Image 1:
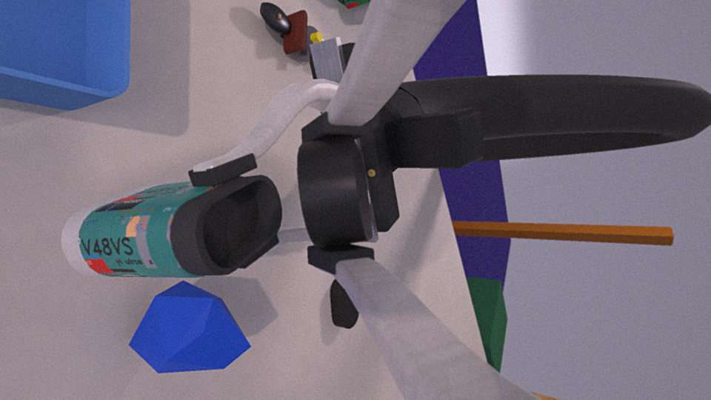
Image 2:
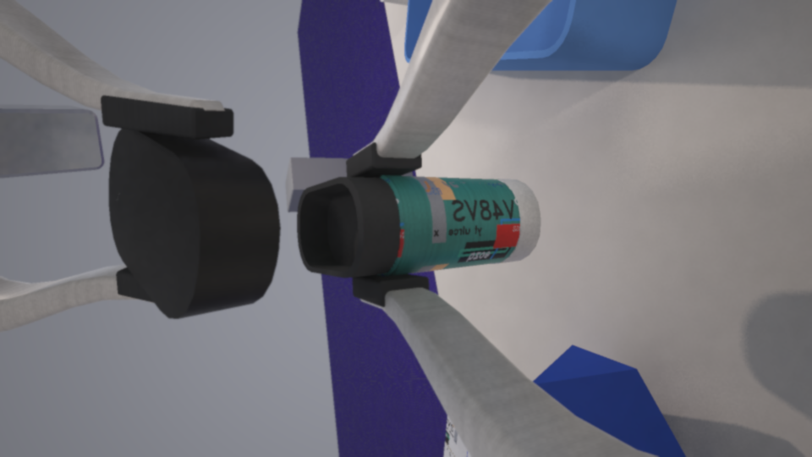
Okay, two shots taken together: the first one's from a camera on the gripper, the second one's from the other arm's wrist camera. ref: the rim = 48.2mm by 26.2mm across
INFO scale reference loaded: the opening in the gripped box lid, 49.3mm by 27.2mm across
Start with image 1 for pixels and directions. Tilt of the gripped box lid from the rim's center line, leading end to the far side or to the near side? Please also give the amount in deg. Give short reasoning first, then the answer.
Leading end at [319, 198]
10 mm back along its center line: [348, 193]
If it were straight, that would be at [346, 196]
The difference has a component of 3.1 px to the far side
At about 1.14 px/mm, that's 3.1 / 1.14 = 2.7 mm
Its rear end leans asin(2.7 / 10) = 16° that way, so its leading end points to the near side
Answer: Near side, 16°
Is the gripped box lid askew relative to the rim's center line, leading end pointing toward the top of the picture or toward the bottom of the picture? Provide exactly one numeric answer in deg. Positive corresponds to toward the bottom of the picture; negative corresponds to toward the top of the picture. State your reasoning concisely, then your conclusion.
Leading end at [319, 198]
10 mm back along its center line: [348, 193]
If it were straight, that would be at [346, 196]
The difference has a component of 2.2 px toward the top of the picture
At about 3.02 px/mm, that's 2.2 / 3.02 = 0.7 mm
Its rear end leans asin(0.7 / 10) = 4° that way, so its leading end points toward the bottom of the picture
Answer: +4
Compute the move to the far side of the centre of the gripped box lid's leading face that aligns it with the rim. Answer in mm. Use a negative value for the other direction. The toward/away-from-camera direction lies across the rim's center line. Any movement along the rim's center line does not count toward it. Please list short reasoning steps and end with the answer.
Image 1: leading end at [319, 198], rim at [246, 220]
Image 2: leading end at [217, 213], rim at [324, 228]
Let g be the gap along the axis, d the offset away from image 1's camera, and s the offset downward in image 1
s ≈ -6.0 mm
In image 1 it looks 23.9 mm out along the axis: 0.79 g + 0.62 d + 0.02 s = 23.9
In image 2 it looks 24.5 mm out along the axis: 0.93 g - 0.35 d + 0.12 s = 24.5
Solving: g = 28.2 mm, d = 2.8 mm
Answer: -2.8
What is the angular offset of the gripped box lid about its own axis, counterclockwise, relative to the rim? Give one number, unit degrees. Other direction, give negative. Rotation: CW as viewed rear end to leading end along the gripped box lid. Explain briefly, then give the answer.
Across its leading end, its midline runs from [313, 152] to [325, 245]
Matched to the rim, that would run from [309, 152] to [328, 240]
So it's rolled about 22° clockwise
Answer: -22
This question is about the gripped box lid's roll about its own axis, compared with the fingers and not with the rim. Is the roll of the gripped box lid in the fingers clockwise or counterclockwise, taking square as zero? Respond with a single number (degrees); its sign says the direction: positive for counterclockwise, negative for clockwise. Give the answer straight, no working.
-4
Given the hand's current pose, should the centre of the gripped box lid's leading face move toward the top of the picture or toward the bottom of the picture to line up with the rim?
Down
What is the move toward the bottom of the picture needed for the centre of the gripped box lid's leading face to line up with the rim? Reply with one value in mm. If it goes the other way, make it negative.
+6.0
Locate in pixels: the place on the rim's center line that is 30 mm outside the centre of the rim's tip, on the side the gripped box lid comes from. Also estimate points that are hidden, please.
[321, 216]
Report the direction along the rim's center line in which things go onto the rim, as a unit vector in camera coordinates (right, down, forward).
[-0.93, 0.07, 0.37]
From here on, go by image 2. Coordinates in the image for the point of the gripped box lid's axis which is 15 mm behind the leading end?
[145, 214]
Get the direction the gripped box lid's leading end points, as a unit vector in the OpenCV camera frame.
[0.66, -0.04, 0.75]
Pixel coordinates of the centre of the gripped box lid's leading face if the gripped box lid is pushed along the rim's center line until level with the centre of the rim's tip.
[330, 211]
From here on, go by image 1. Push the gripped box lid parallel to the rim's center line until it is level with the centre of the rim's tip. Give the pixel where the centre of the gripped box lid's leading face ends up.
[250, 203]
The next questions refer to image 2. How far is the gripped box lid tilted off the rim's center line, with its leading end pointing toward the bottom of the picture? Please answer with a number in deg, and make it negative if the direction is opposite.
-1
